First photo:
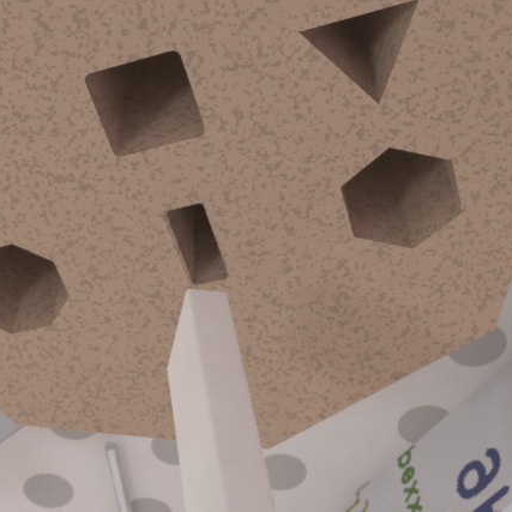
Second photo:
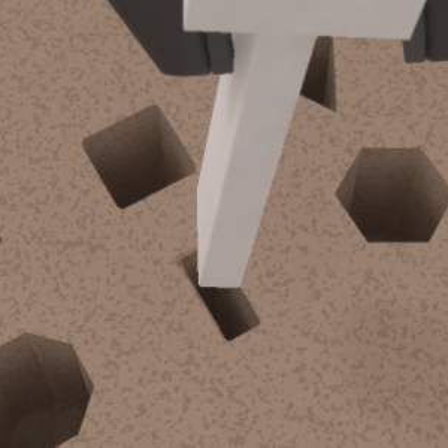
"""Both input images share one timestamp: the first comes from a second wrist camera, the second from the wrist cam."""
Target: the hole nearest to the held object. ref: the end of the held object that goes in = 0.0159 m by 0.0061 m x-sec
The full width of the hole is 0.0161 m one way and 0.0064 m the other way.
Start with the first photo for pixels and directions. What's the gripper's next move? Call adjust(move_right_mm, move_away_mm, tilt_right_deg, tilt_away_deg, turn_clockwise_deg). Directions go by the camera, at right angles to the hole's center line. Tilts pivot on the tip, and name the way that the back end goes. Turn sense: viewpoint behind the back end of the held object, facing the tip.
adjust(0.0, 0.0, -7, 1, -28)

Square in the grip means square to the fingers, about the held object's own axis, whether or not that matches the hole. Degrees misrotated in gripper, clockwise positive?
-2°

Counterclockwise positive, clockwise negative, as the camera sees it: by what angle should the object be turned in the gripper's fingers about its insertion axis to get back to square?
-2°
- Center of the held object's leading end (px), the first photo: (196, 332)
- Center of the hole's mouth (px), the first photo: (198, 247)
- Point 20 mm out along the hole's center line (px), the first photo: (196, 324)
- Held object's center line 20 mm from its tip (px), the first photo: (213, 429)
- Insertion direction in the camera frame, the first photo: [0.07, -0.54, 0.84]
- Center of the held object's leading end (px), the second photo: (218, 236)
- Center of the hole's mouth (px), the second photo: (219, 289)
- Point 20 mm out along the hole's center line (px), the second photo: (218, 240)
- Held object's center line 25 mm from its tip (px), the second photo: (239, 153)
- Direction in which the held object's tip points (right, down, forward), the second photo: [-0.11, 0.56, 0.82]
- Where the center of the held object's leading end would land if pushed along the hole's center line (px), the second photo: (219, 290)
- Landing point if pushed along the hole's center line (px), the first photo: (198, 247)

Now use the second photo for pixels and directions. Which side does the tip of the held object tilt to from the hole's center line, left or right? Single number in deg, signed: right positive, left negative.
-7

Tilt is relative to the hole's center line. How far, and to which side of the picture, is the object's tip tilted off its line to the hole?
7° to the left
